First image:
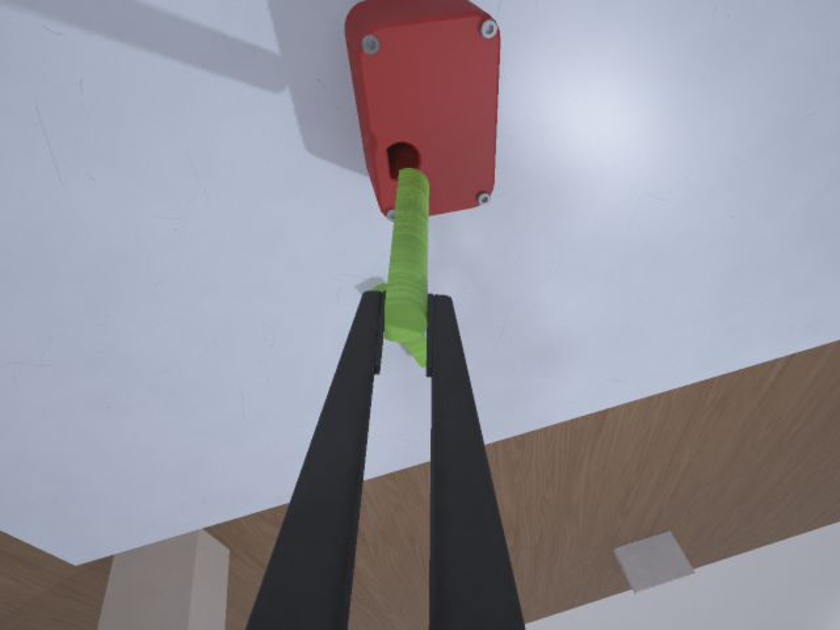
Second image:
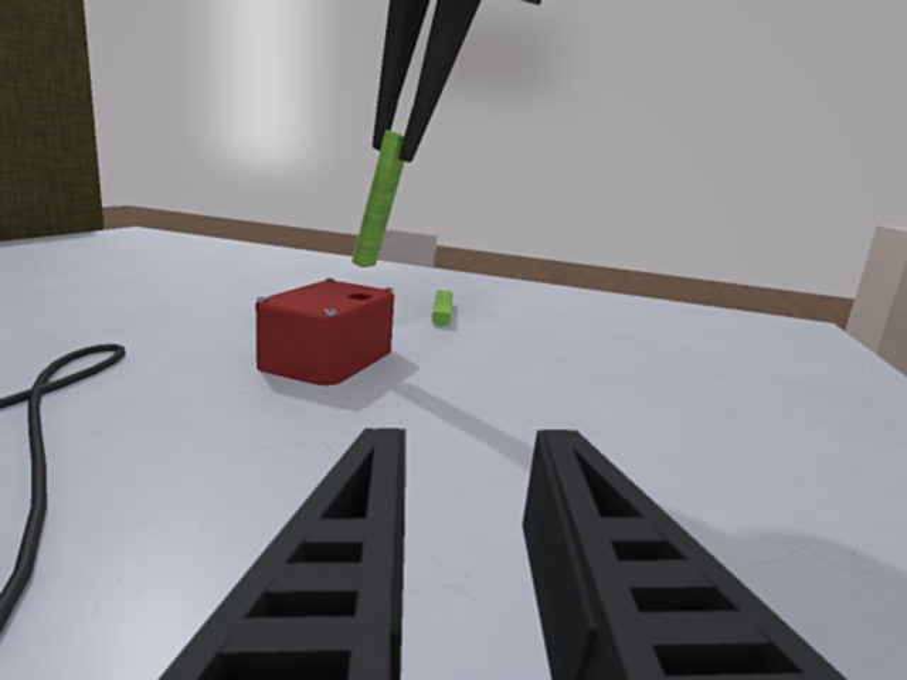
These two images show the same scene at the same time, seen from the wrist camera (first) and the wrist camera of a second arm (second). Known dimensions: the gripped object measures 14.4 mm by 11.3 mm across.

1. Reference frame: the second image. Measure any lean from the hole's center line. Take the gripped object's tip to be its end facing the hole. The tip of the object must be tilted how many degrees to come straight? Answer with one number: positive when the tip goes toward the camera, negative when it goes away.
+7.1°
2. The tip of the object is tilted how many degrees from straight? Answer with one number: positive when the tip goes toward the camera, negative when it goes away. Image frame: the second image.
-7.1°
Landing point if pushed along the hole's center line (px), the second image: (362, 296)
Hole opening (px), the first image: (400, 162)
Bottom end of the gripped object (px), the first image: (409, 186)
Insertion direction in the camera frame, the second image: [-0.09, 0.95, 0.30]
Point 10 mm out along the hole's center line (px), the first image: (405, 173)
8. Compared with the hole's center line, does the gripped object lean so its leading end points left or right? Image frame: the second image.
Left
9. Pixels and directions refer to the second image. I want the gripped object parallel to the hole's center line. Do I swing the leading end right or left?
Right
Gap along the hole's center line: 18.8 mm
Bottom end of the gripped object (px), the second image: (363, 264)
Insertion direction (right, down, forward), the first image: [-0.24, -0.67, 0.70]
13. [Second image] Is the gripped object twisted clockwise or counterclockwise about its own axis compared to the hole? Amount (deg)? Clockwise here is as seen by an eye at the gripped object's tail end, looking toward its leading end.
7.6° clockwise
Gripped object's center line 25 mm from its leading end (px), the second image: (375, 222)
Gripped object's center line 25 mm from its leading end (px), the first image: (407, 223)
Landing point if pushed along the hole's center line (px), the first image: (400, 163)
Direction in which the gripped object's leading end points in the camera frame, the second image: [-0.31, 0.88, 0.37]
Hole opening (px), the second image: (361, 296)
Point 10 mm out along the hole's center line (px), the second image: (362, 279)
